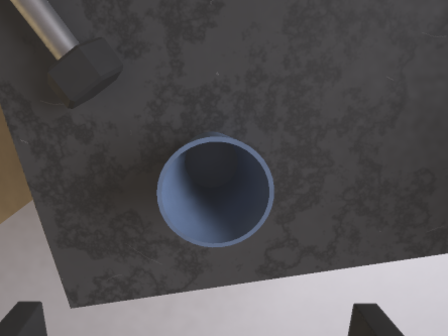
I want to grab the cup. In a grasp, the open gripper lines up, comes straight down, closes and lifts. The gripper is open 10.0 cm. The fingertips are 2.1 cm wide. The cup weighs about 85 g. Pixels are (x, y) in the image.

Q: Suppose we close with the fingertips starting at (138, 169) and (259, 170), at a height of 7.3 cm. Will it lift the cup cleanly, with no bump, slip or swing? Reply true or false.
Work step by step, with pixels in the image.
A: Way in: a finger hits the cup at (273, 195).
Answer: false
